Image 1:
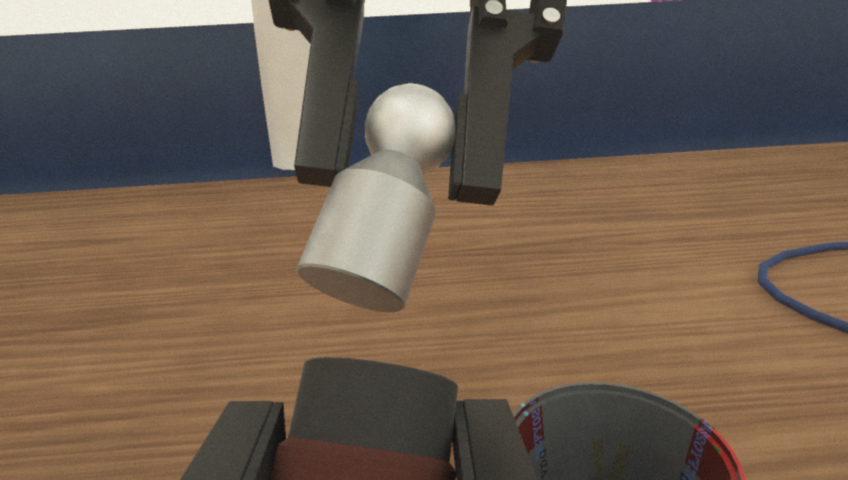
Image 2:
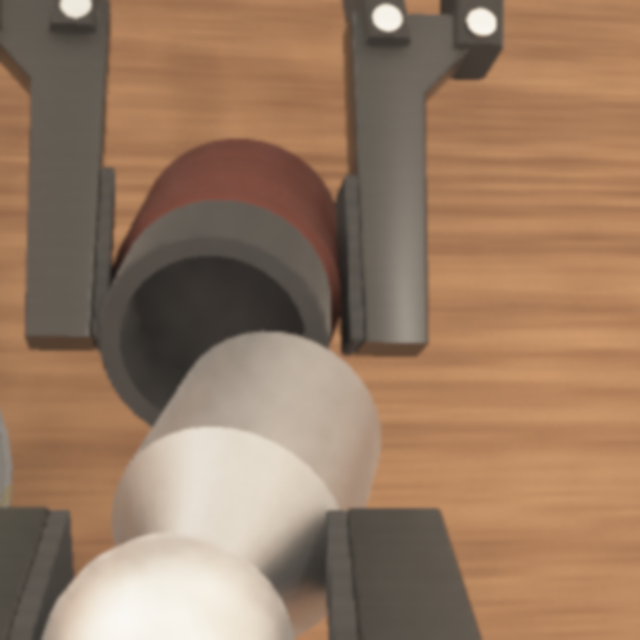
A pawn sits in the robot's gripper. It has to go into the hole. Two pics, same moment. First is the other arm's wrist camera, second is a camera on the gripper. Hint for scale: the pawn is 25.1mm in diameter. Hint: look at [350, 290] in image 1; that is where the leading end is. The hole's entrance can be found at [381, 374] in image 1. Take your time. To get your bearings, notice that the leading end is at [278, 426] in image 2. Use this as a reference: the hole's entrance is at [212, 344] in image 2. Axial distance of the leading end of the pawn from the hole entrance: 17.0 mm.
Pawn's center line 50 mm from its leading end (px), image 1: [418, 108]
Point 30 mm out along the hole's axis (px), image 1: [403, 239]
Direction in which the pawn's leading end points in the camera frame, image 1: [-0.30, 0.88, -0.37]
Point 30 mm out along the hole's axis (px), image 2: [182, 462]
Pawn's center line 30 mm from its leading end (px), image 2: [210, 578]
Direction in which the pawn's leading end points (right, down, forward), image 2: [0.24, -0.25, 0.94]
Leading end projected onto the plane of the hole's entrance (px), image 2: [285, 363]
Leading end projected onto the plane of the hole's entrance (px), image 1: [334, 368]
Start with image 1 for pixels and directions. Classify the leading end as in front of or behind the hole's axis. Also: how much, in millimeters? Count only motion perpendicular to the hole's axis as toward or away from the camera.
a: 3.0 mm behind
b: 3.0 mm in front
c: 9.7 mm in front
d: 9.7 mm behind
a
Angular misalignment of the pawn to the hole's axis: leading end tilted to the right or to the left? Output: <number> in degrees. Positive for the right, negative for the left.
-9
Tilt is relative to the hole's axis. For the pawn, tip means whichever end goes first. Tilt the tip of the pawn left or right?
Right
